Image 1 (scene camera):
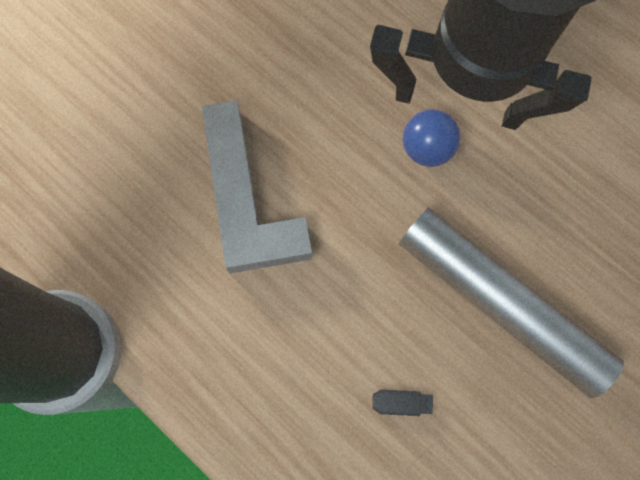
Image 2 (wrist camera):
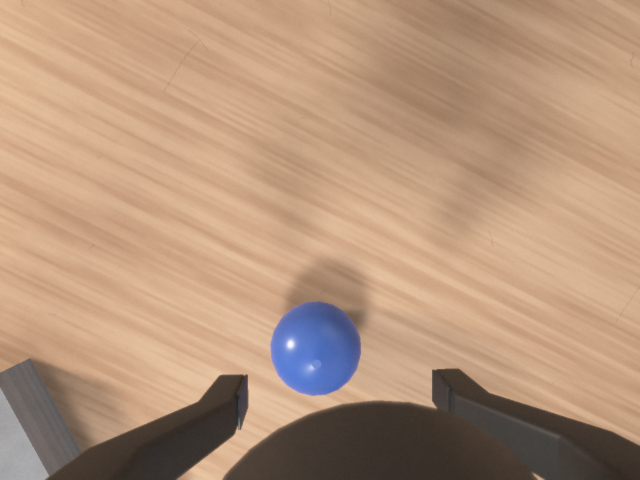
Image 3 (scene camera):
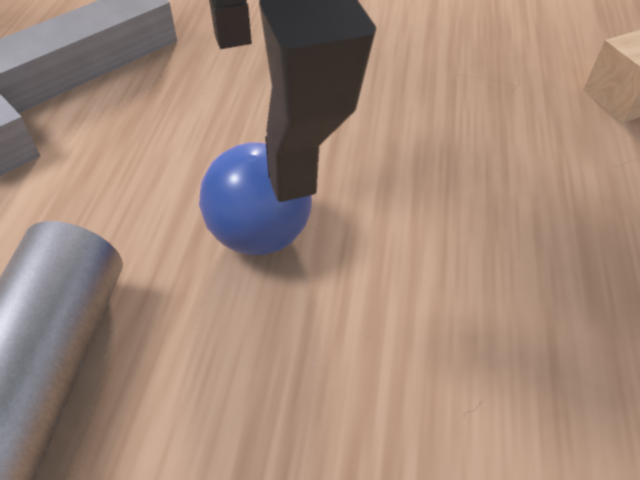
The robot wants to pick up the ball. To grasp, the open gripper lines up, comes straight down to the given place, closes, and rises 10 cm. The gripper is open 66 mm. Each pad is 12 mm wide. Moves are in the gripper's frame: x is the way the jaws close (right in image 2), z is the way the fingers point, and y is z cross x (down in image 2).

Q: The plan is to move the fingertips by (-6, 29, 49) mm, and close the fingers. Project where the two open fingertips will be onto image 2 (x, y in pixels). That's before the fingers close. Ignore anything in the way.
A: (253, 404) and (387, 401)

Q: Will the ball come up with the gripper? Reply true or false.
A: false
